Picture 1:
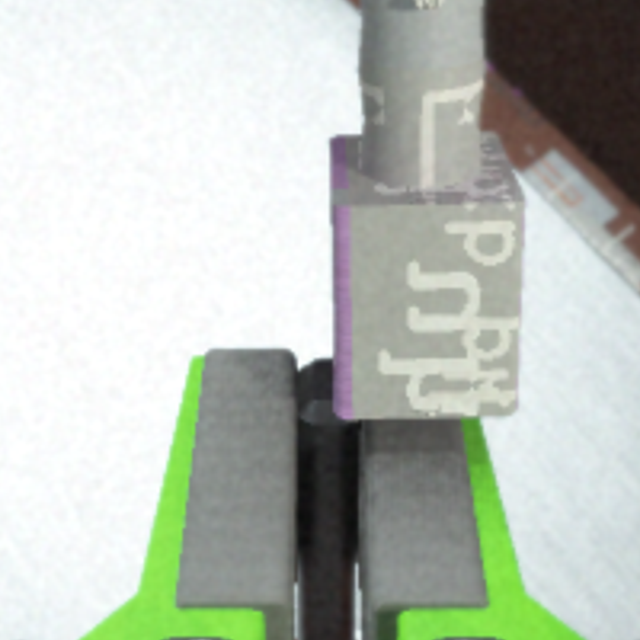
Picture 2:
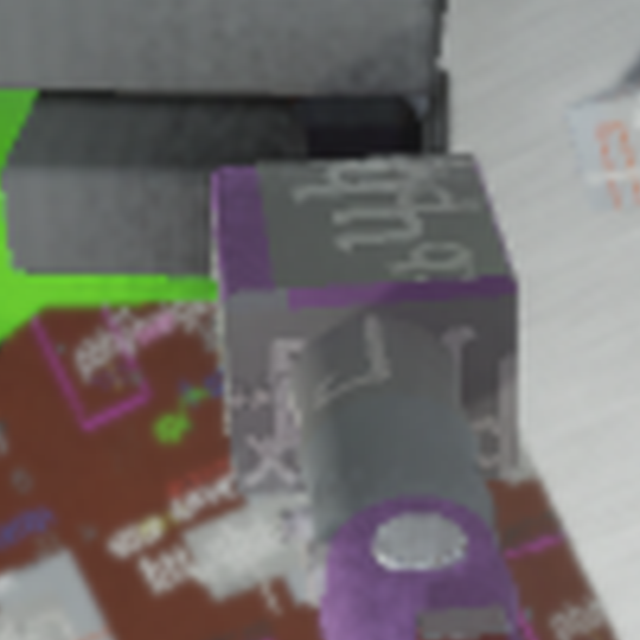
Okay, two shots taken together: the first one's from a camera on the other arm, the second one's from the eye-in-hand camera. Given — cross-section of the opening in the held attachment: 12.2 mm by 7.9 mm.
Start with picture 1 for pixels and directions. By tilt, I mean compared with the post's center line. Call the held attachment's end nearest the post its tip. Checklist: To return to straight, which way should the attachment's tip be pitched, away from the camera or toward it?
The tip should be pitched 9° away from the camera.
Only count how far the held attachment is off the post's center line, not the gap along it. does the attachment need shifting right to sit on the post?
no
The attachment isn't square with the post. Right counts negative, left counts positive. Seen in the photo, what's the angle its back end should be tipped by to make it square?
-2°
